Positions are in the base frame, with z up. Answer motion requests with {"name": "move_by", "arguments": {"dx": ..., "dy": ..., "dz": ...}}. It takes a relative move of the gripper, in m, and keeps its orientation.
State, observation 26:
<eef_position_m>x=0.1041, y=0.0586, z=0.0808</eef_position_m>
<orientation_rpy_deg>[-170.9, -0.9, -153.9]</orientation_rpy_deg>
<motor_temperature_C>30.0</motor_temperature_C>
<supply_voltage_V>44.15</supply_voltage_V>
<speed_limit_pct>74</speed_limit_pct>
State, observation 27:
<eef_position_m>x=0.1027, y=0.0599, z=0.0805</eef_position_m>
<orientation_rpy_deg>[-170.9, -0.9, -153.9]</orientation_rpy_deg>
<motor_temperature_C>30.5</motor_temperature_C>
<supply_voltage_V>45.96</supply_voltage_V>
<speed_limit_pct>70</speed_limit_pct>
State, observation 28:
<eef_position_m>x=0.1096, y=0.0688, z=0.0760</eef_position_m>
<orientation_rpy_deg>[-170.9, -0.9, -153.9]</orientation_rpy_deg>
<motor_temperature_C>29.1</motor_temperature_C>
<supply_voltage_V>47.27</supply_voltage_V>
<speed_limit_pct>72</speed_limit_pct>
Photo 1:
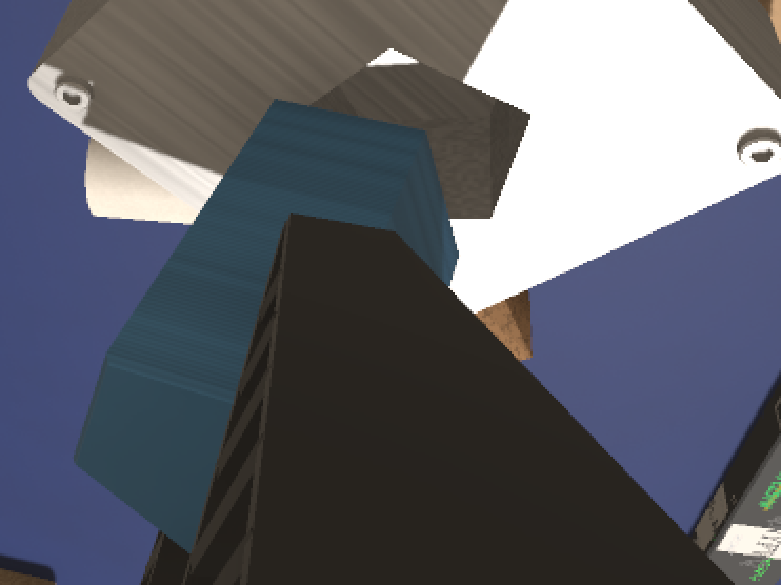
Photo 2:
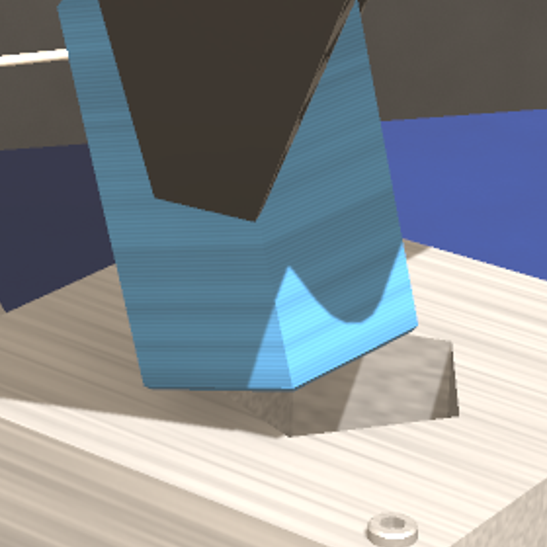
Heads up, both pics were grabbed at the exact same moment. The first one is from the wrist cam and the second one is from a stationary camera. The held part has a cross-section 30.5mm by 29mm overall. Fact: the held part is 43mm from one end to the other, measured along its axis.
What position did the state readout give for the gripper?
x=0.1096, y=0.0688, z=0.0760
